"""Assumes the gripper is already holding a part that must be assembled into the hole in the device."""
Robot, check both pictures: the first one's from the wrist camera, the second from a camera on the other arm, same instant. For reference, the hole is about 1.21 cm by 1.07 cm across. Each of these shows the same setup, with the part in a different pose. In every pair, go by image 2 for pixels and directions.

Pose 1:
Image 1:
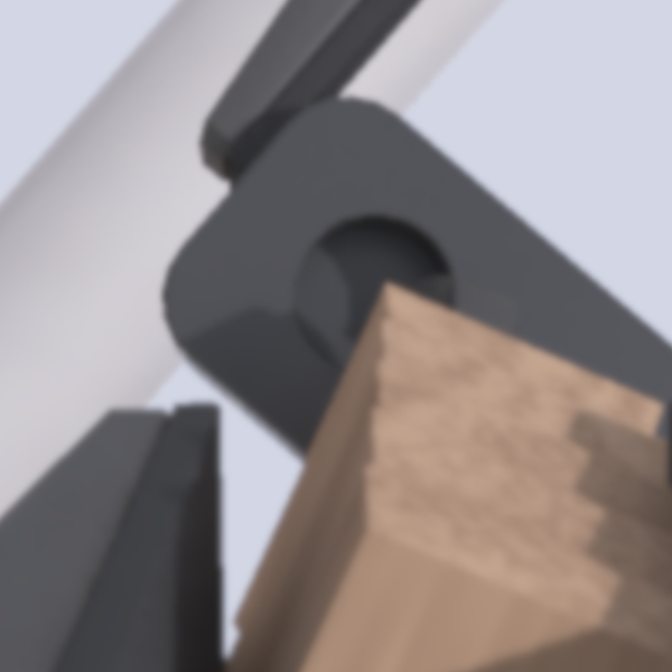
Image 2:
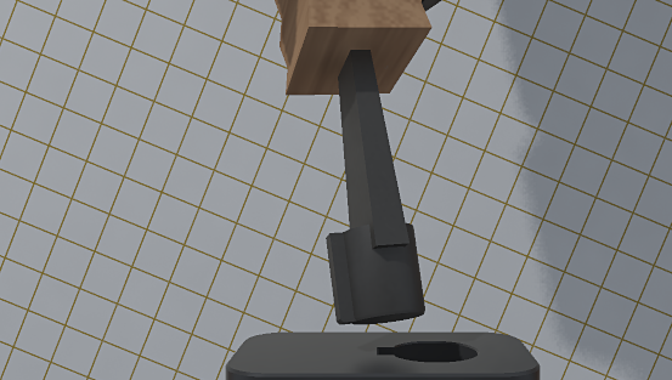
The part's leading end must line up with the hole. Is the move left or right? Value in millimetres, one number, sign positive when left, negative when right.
-5.6
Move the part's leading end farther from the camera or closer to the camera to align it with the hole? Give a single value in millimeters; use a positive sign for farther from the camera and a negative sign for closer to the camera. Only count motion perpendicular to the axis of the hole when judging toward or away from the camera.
0.2
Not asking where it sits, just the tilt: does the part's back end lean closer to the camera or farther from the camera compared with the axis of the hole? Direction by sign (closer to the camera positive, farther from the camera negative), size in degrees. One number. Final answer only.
-17
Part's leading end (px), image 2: [388, 318]
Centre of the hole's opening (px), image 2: [434, 351]

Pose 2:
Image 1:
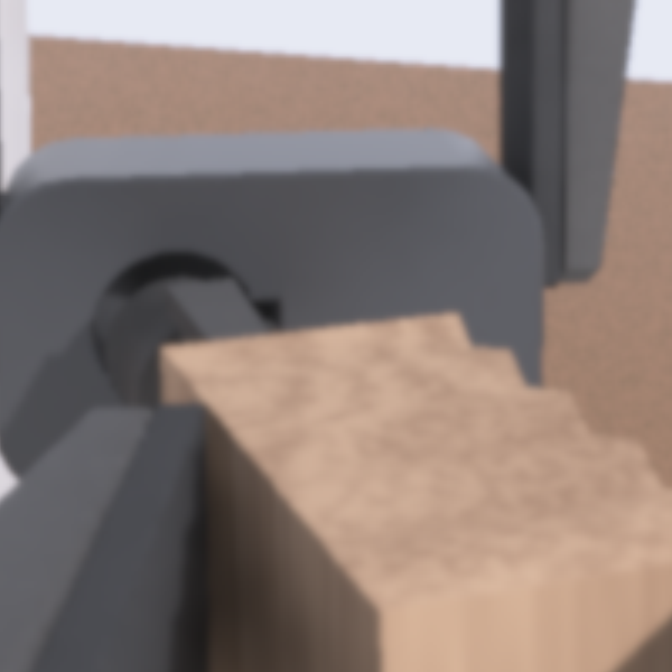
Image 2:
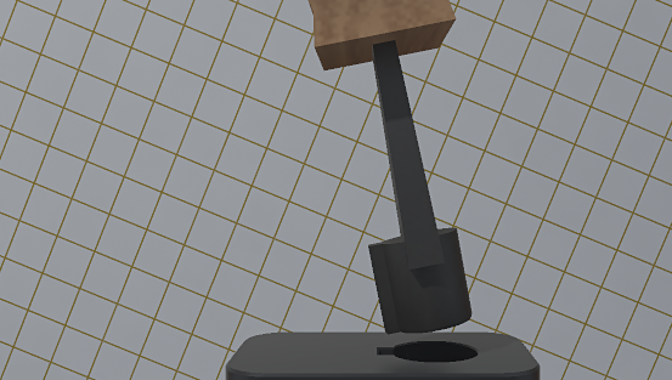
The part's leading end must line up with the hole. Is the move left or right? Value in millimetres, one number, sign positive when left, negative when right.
0.1
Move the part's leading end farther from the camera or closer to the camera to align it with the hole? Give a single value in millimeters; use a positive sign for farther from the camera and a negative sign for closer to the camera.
-0.1
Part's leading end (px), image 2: [435, 323]
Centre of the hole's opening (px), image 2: [434, 351]
